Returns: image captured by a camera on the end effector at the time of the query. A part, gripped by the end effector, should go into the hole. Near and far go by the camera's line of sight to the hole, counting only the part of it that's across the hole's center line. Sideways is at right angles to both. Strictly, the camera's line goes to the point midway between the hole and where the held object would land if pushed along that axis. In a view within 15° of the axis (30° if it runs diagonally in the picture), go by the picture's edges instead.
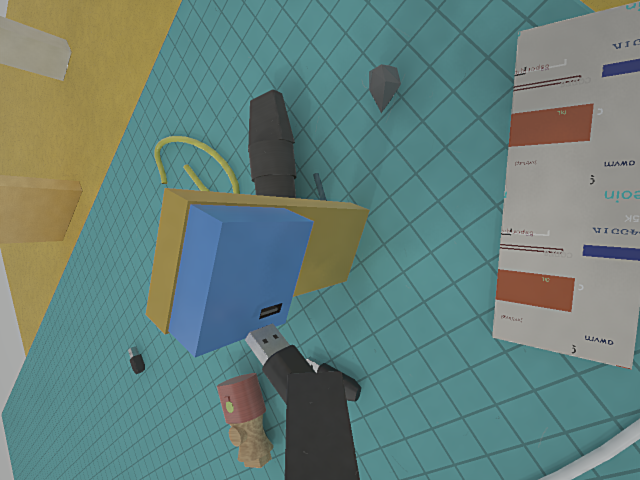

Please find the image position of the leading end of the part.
[259, 331]
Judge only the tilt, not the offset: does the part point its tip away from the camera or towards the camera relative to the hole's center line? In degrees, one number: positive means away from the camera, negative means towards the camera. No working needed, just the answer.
-11
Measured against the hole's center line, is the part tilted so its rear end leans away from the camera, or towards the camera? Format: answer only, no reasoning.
away
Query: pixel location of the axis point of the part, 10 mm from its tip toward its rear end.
[274, 352]
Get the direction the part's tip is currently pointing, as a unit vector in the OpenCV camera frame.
[-0.64, -0.64, 0.42]
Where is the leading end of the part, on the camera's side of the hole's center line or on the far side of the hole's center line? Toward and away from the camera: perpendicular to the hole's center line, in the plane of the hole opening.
camera's side
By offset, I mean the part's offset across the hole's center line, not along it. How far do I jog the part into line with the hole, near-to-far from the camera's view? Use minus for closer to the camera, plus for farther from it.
+8 mm
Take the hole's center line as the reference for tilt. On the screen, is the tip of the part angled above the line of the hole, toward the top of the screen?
Yes
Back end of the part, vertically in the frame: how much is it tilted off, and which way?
14°, down
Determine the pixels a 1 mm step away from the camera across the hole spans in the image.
1.3
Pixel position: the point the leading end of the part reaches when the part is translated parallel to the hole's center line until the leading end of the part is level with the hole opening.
[247, 322]
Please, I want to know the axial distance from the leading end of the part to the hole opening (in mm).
7 mm
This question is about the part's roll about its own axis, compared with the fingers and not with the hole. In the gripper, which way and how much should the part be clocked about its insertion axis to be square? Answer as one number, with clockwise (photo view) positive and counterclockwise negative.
-17°
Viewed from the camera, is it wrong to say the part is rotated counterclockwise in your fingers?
Yes
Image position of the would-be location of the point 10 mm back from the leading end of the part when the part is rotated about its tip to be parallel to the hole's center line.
[277, 345]
